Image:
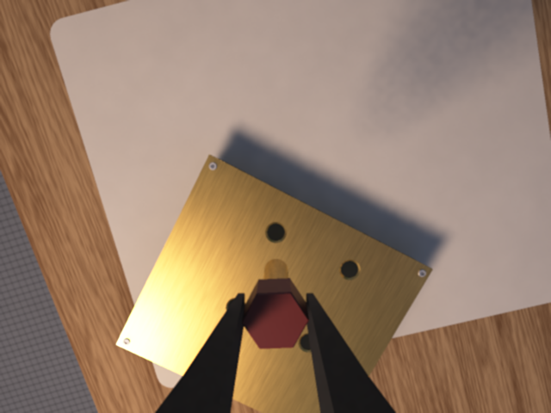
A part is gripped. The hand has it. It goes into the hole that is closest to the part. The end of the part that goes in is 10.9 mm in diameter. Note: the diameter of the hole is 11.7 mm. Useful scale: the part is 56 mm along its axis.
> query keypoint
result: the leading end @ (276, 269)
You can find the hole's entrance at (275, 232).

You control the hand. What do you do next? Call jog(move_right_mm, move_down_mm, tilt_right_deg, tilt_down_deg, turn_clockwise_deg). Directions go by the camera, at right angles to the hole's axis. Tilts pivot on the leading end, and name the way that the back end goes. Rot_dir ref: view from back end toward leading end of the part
jog(0.0, 0.4, 0, 0, 0)
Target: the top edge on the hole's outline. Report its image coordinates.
(275, 223)
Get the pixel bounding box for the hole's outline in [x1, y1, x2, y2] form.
[267, 223, 284, 241]
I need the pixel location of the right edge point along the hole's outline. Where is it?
(284, 232)
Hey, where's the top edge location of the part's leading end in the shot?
(276, 260)
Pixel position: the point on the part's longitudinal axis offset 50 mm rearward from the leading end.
(275, 314)
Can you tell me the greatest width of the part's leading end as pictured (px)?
19 px
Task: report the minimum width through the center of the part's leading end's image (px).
19 px
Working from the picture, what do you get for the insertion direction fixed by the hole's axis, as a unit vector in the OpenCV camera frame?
[0.00, -0.16, 0.99]
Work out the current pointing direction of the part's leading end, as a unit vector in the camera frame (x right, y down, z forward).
[0.01, -0.16, 0.99]
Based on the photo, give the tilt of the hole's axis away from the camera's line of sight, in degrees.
13 deg
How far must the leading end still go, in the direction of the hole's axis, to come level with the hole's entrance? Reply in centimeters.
Unclear when looking along the axis: roughly 6.90 to 9.70 cm. A look from the side would settle it.
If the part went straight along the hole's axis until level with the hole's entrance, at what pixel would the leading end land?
(275, 231)
